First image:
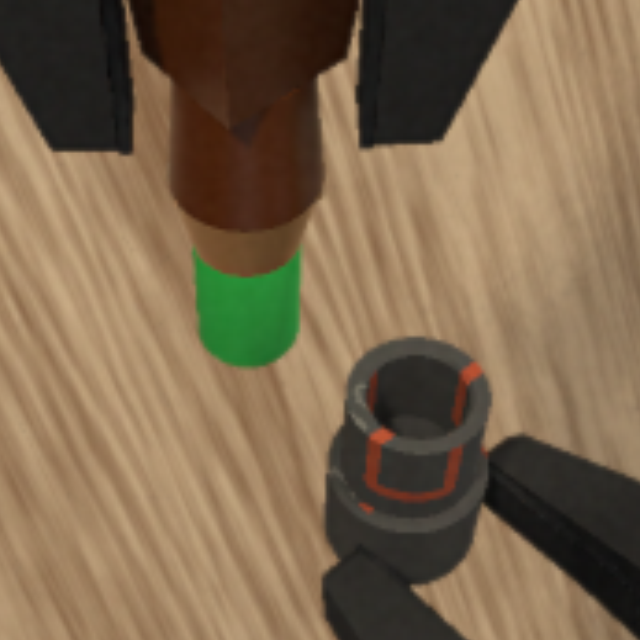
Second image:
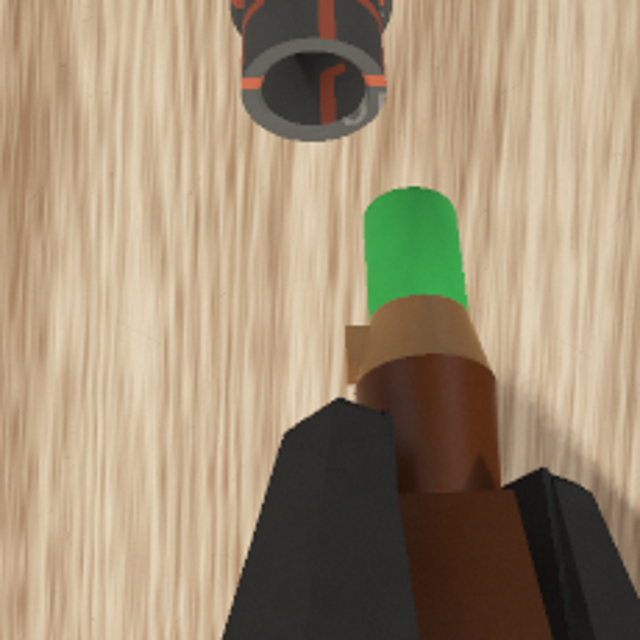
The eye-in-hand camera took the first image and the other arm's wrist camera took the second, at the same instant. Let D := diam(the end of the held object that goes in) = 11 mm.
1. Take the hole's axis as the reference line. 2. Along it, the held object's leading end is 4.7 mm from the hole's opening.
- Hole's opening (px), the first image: (418, 394)
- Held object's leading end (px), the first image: (248, 329)
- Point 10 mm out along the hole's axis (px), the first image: (427, 336)
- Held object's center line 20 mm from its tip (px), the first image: (246, 198)
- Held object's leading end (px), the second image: (409, 215)
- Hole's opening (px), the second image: (313, 92)
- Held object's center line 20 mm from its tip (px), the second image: (422, 363)
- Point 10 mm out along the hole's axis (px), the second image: (315, 162)
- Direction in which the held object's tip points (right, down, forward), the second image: [-0.03, -0.79, 0.61]
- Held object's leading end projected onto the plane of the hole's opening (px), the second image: (406, 184)
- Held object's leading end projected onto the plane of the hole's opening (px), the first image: (249, 356)
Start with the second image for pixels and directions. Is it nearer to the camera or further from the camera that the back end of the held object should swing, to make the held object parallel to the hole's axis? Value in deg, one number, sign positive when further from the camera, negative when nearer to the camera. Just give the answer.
0
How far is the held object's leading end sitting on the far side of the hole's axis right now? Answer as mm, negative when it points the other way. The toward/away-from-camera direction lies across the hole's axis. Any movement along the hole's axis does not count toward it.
16
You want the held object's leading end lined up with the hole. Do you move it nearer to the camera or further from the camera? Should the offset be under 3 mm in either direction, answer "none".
Nearer
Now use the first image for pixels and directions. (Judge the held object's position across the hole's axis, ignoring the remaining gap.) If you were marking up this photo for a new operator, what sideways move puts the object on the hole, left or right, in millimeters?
Right, 19 mm
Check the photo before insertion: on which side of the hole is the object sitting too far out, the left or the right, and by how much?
The left, 19 mm
